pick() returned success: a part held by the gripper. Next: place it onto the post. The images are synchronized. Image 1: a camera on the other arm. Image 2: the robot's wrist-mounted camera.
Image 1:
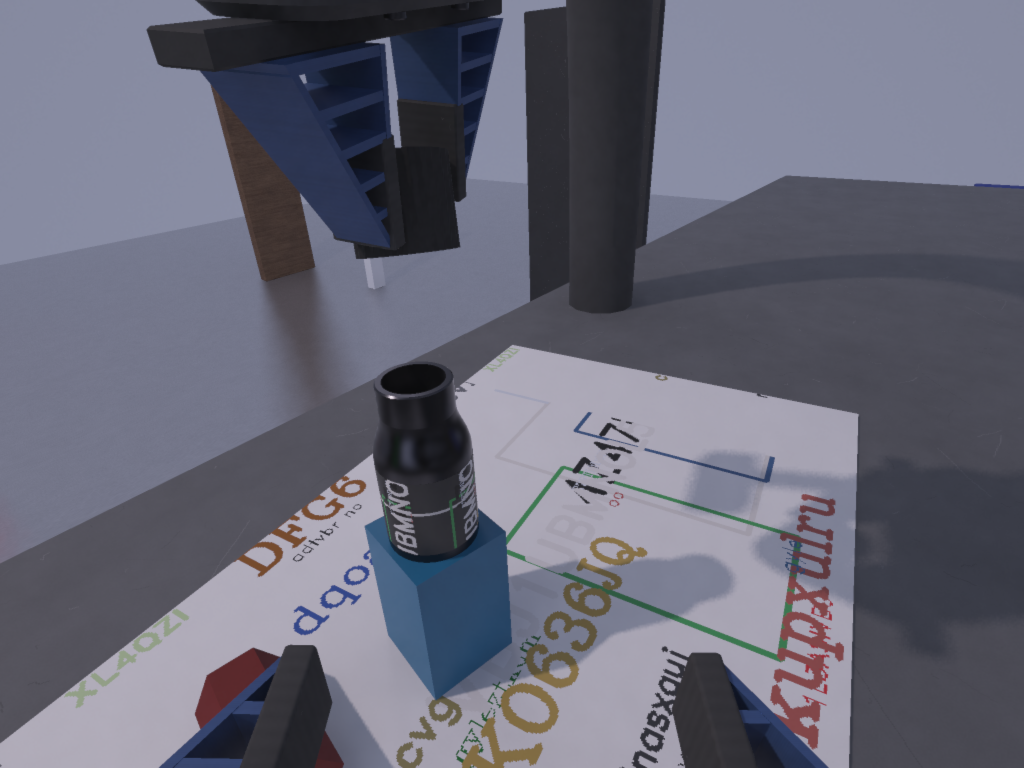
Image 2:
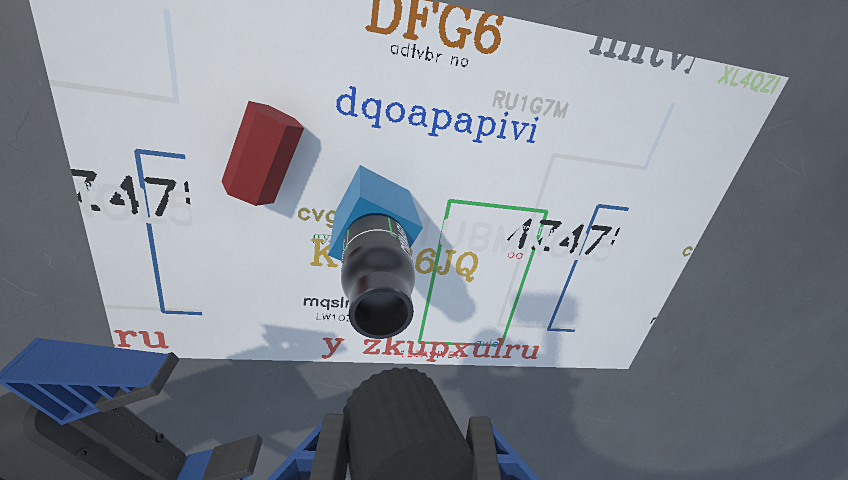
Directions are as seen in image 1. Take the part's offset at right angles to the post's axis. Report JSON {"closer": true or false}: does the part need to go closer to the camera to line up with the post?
{"closer": false}
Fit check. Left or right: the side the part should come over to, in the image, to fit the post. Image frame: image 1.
Left
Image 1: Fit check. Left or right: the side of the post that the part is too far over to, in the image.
Right
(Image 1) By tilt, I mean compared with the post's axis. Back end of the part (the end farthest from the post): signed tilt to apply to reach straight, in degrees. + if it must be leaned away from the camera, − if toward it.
-13°
